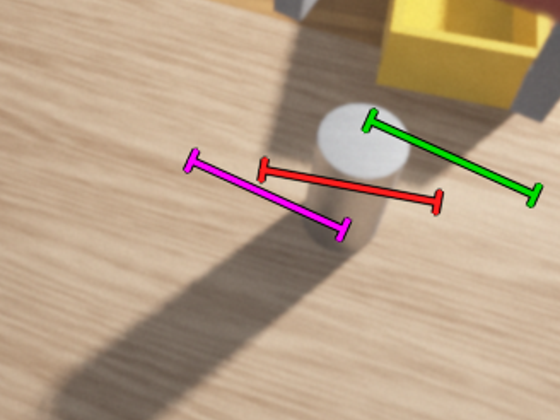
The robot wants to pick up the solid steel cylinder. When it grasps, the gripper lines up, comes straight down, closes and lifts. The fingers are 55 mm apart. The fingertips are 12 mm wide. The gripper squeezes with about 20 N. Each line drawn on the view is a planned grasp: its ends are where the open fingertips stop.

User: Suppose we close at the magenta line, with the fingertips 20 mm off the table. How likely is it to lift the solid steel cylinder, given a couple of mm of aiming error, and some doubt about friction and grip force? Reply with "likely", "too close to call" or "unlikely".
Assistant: unlikely
